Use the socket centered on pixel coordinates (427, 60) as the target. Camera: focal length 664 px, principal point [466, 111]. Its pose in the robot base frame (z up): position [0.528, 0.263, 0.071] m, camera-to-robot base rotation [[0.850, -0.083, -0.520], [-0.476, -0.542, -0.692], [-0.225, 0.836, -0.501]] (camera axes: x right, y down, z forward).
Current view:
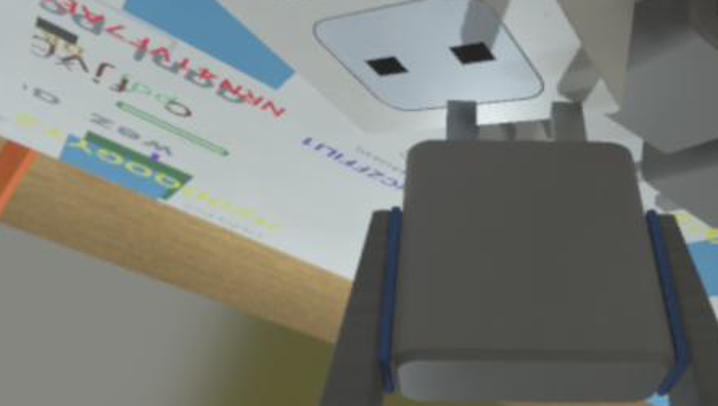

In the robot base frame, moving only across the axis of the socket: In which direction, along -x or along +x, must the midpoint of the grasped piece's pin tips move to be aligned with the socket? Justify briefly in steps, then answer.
Move right ≈ -20.0 mm, along [0.80, -0.61, 0.00]
Move to the far side ≈ -3.0 mm, along [-0.61, -0.80, 0.00]
x: -20.0 × 0.8 + -3.0 × -0.61 = -14.2 mm
So: -x
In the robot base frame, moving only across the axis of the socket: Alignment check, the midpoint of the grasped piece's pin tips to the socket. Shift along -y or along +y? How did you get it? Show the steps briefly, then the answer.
Move right ≈ -20.0 mm, along [0.80, -0.61, 0.00]
Move to the far side ≈ -3.0 mm, along [-0.61, -0.80, 0.00]
y: -20.0 × -0.61 + -3.0 × -0.8 = 14.6 mm
So: +y
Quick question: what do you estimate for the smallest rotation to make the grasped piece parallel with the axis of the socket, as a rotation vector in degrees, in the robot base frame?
[4, -17, 0]
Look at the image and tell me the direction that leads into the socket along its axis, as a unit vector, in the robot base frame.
[0.00, 0.00, -1.00]
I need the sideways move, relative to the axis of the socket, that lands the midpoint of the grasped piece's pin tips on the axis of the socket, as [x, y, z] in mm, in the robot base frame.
[-14.1, 14.5, 0.0]
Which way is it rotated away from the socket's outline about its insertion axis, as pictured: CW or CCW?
CW
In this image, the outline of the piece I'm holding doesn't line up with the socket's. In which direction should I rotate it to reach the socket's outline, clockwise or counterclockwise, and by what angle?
Counterclockwise, 29°.
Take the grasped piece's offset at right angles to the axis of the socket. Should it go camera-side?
Yes.
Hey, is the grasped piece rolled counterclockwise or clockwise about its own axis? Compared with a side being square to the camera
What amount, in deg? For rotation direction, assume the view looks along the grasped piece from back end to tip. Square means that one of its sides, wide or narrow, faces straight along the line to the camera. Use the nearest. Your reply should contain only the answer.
6° clockwise
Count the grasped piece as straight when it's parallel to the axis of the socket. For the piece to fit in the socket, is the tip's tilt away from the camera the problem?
Yes
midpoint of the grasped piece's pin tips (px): [513, 105]
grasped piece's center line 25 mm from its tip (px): [519, 204]
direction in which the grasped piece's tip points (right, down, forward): [0.00, -0.74, 0.67]
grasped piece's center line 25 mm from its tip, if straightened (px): [489, 213]
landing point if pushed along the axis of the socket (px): [516, 92]
